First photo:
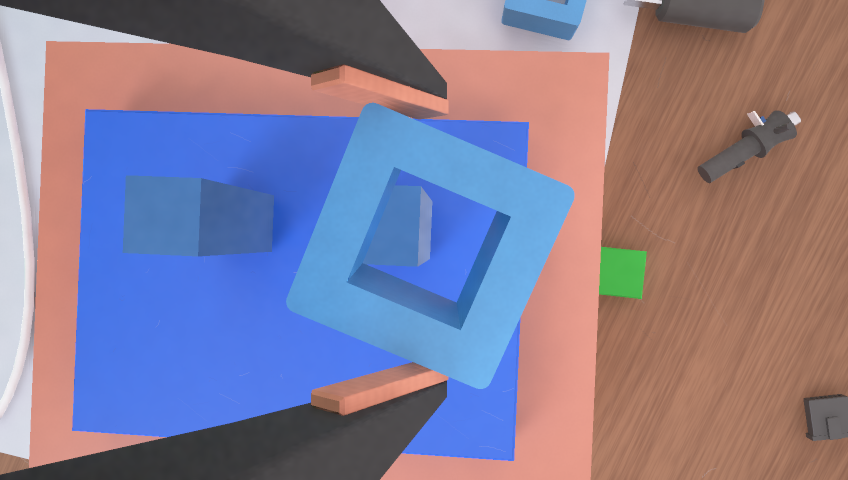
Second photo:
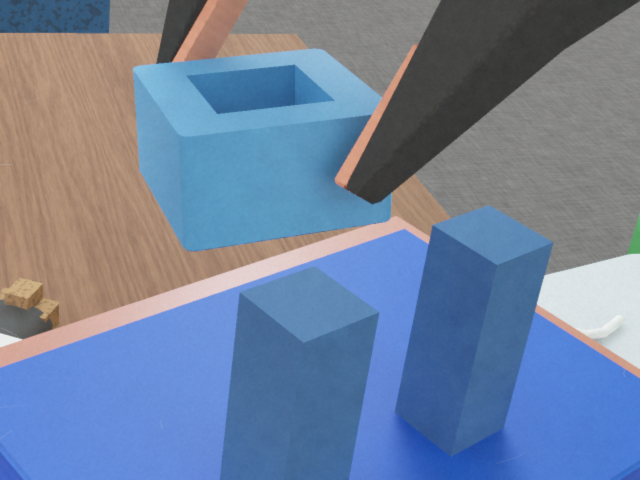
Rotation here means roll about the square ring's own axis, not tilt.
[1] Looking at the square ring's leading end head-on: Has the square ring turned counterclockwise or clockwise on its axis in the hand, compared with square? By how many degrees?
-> 23.1 deg counterclockwise

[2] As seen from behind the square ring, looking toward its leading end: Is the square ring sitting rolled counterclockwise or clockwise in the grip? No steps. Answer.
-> clockwise

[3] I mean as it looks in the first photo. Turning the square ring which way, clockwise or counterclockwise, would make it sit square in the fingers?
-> counterclockwise

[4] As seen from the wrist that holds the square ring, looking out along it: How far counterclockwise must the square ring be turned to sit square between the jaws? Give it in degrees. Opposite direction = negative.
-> 23.1

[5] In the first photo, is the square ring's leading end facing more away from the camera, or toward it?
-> away
